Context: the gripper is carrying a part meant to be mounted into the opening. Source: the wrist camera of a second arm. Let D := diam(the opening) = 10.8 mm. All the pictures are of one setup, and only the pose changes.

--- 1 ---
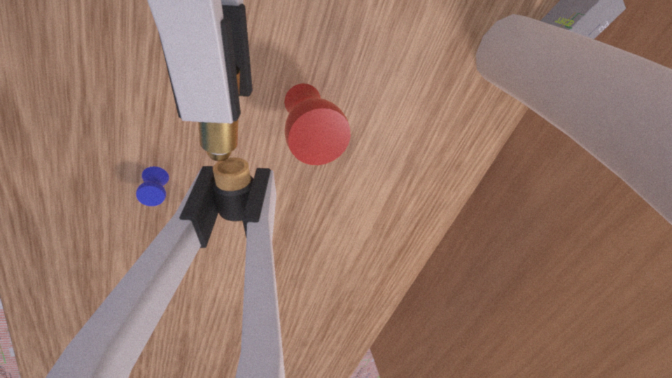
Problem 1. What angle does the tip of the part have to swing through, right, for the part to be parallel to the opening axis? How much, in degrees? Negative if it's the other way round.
8
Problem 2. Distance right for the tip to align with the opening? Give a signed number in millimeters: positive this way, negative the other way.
3.7
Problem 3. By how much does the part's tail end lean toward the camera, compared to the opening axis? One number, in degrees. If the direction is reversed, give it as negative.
8
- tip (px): [219, 155]

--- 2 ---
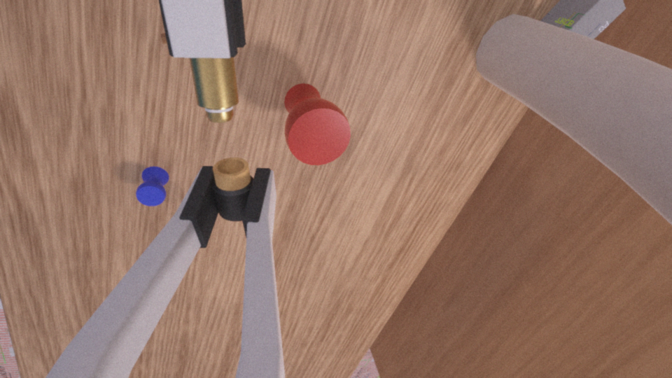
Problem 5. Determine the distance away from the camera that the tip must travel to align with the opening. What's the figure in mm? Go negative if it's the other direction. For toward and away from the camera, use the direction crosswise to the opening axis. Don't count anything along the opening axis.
3.1
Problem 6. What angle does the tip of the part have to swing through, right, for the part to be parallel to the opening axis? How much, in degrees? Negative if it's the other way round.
2
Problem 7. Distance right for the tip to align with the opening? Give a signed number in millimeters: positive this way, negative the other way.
0.6
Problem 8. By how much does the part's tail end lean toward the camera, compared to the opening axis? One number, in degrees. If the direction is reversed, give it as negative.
-7
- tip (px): [220, 119]

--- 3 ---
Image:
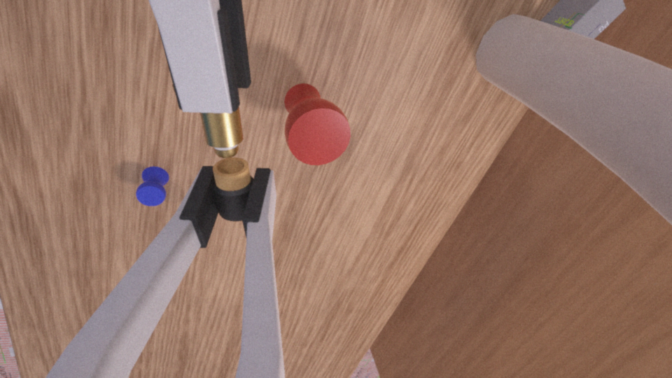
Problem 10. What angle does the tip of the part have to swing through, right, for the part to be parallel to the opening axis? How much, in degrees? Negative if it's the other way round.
1
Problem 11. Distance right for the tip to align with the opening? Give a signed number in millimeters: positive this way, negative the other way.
0.5
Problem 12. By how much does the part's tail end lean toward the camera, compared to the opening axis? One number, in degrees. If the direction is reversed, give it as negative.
-3
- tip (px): [227, 153]

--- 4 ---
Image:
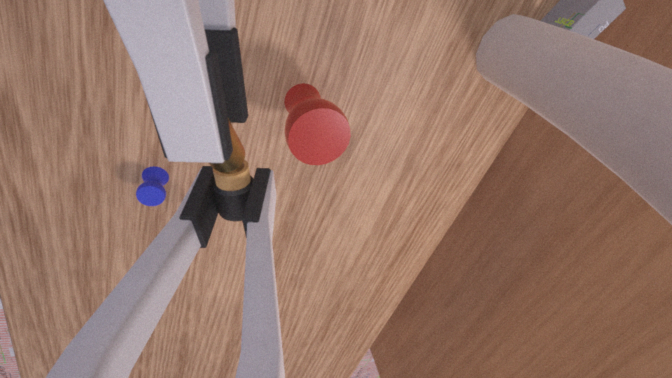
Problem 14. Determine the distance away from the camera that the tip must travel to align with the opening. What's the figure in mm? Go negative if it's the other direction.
2.6
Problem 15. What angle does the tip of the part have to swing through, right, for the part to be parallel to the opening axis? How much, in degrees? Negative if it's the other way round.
-11
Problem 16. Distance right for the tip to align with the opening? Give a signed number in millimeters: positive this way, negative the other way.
-0.5
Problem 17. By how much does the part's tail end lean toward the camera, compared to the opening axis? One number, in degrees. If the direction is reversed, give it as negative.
30
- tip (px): [231, 162]

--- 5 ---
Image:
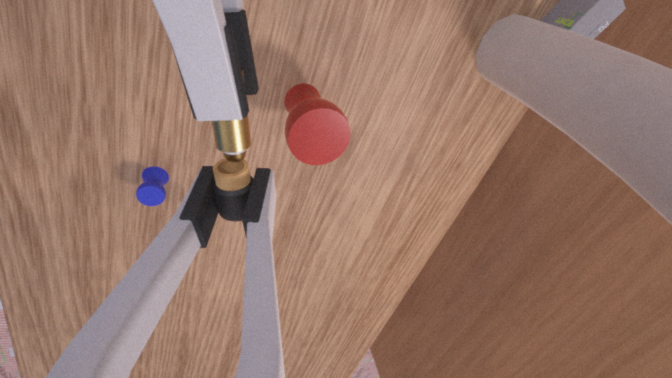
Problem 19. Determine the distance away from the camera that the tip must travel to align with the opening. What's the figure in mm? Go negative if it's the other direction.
-5.7
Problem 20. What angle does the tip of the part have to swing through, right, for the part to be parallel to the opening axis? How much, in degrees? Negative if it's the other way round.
1
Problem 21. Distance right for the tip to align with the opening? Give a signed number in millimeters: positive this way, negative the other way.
-2.4
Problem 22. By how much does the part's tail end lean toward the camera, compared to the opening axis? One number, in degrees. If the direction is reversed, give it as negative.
-4
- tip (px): [235, 157]

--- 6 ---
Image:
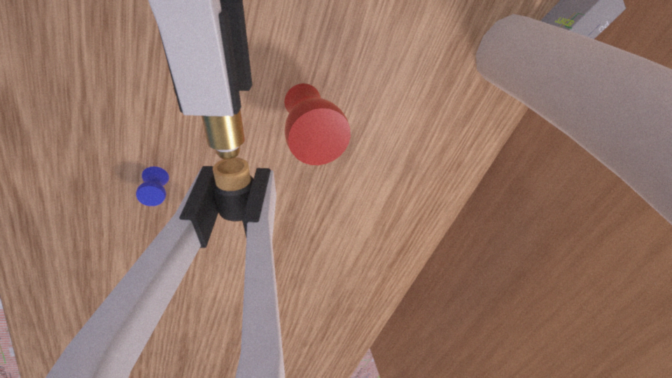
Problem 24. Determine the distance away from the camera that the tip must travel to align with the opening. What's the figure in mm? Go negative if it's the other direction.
0.0
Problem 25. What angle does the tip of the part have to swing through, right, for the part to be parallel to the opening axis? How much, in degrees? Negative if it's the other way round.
0
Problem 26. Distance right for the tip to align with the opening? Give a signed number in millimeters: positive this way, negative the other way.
0.0
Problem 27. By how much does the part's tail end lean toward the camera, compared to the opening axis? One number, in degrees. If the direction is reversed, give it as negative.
0
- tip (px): [228, 154]

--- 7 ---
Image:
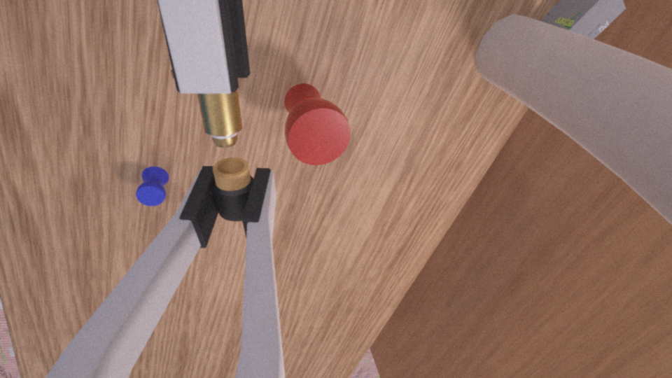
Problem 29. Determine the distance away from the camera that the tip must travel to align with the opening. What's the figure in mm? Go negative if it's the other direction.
-0.5
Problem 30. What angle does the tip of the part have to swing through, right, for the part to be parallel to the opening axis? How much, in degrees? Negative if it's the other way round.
1
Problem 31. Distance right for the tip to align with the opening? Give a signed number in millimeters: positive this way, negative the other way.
0.3
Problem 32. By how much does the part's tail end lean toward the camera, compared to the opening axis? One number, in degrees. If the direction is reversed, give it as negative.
-7
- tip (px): [225, 143]

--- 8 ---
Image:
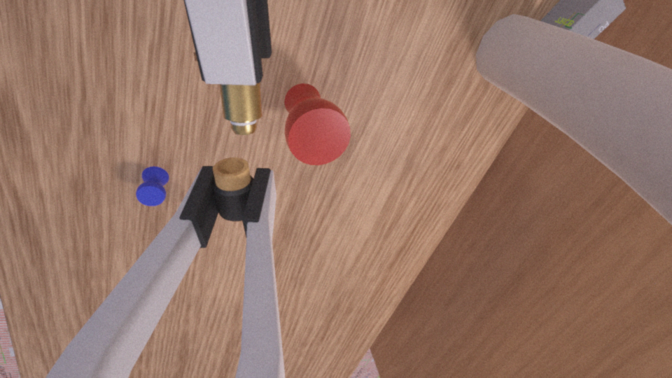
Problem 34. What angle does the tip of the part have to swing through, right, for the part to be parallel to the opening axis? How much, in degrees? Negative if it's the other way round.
3
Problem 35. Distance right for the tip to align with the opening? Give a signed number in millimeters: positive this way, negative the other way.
-7.2
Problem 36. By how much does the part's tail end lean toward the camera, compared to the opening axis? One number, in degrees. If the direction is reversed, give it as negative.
-10
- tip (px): [244, 131]
